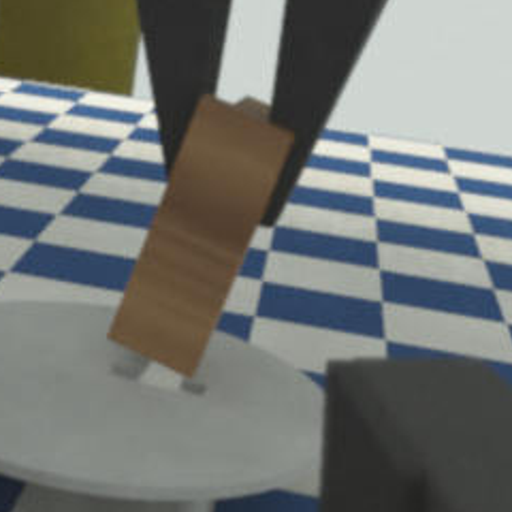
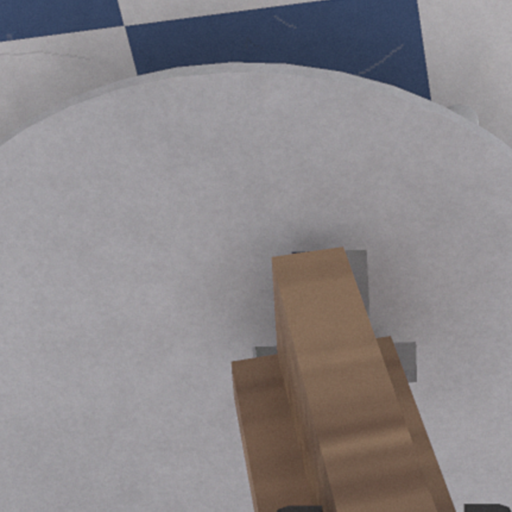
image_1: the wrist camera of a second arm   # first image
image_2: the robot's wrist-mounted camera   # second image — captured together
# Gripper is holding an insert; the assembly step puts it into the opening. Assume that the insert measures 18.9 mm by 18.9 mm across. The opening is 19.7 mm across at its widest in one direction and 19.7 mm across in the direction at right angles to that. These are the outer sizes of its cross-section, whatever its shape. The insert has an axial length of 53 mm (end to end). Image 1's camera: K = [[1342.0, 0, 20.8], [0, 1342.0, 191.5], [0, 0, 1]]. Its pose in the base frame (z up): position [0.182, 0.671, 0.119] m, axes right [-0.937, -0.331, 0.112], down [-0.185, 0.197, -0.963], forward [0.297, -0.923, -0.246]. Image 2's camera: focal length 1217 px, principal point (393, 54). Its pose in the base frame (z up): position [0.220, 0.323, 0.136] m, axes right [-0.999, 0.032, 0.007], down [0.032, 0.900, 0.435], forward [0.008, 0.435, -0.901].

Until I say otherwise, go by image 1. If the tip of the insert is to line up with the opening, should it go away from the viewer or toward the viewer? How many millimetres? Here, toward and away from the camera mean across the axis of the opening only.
3.4 mm toward
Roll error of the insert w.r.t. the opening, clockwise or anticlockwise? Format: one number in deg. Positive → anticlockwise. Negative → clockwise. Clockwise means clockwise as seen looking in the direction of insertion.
-1
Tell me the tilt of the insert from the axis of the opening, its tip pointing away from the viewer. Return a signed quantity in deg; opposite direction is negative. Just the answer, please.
3
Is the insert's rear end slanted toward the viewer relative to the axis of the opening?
yes
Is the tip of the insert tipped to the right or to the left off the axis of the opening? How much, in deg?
13 degrees left
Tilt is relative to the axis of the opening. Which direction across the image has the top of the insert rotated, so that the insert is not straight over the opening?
Right
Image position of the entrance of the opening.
(164, 369)
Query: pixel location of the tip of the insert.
(160, 344)
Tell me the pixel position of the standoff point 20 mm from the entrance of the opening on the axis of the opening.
(177, 277)
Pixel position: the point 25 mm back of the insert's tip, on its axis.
(203, 238)
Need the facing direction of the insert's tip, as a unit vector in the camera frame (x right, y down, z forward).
[-0.32, 0.89, 0.31]
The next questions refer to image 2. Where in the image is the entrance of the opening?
(332, 319)
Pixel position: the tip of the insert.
(310, 320)
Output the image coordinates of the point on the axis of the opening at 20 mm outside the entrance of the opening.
(325, 441)
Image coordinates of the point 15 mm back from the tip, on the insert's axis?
(335, 408)
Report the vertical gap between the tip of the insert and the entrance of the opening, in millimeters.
3.9
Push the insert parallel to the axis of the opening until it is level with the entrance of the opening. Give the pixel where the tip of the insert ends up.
(312, 299)
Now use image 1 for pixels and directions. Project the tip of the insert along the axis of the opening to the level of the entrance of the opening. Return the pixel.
(157, 362)
